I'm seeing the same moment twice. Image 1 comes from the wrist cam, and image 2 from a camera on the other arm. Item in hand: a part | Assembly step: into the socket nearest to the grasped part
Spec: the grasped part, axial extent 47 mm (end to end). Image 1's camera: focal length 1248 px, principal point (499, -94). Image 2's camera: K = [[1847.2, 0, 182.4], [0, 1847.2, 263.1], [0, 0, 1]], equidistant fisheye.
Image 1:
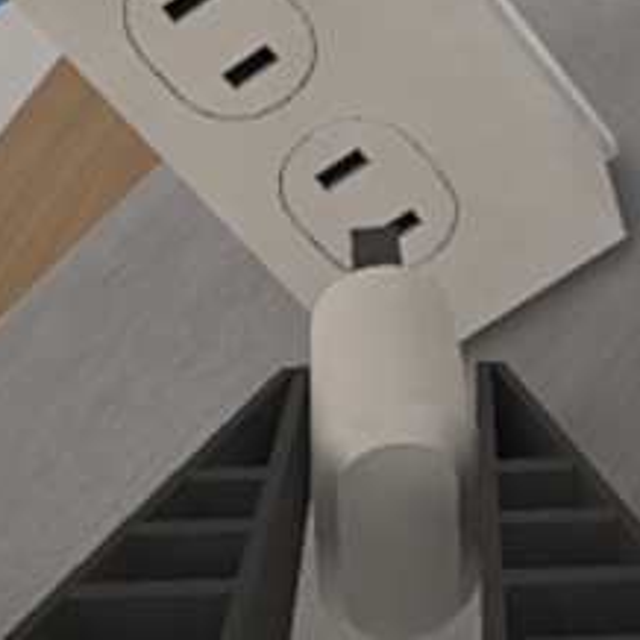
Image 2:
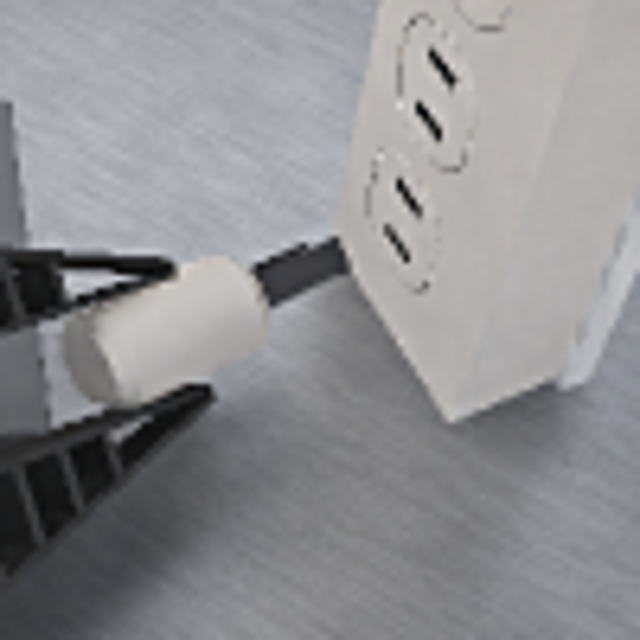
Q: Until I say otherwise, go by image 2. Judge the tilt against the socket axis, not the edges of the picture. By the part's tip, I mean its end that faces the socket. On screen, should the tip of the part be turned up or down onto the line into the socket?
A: down

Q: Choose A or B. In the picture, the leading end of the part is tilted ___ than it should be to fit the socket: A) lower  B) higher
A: B

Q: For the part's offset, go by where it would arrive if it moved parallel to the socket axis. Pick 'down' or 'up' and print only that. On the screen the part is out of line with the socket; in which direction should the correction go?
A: up

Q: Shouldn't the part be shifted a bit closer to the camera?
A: Yes

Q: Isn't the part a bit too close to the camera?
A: No

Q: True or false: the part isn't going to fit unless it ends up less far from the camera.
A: True

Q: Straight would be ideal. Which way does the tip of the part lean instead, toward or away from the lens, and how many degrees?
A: Away from the lens, 2°

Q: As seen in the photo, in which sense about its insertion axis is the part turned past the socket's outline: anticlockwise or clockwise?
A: clockwise

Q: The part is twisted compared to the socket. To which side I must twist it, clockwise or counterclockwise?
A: Counterclockwise
